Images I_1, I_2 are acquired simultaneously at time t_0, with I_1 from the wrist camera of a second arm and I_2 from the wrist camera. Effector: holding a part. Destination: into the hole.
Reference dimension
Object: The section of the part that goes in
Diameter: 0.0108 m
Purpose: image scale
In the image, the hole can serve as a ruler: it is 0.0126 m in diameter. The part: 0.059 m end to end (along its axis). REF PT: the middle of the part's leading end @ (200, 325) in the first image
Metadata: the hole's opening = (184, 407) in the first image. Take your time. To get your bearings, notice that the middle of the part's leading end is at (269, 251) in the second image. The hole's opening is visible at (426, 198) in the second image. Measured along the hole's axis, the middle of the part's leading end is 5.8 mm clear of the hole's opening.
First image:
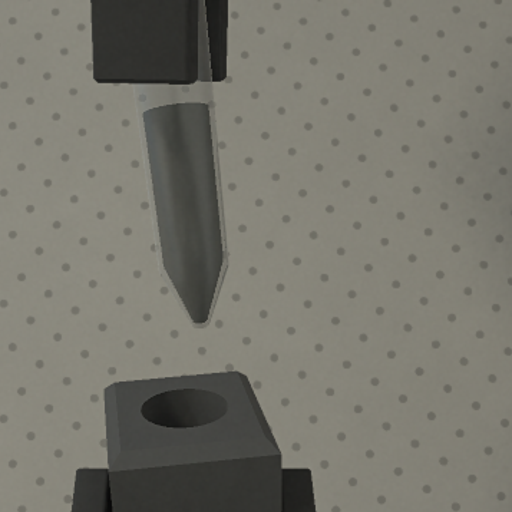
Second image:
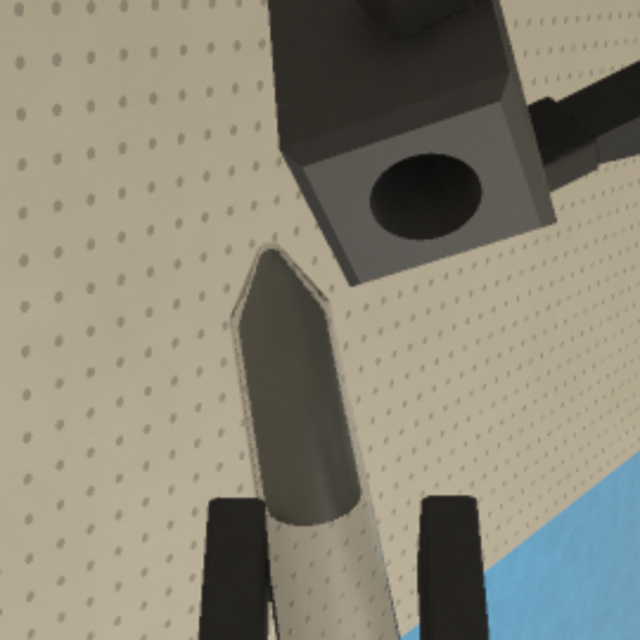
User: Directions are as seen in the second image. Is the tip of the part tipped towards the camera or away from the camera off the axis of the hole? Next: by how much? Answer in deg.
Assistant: Towards, 3.2°
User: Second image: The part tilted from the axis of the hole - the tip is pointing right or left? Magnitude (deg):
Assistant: Left, 4.4°
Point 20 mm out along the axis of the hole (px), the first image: (176, 272)
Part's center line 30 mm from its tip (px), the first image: (177, 129)
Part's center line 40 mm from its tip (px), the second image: (325, 565)
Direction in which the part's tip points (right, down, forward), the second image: [-0.17, -0.81, 0.57]
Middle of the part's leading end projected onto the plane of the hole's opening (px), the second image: (267, 214)
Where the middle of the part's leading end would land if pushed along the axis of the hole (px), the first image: (202, 358)
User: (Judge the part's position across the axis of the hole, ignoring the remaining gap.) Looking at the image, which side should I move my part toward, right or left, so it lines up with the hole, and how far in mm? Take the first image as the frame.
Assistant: Left, 3.1 mm
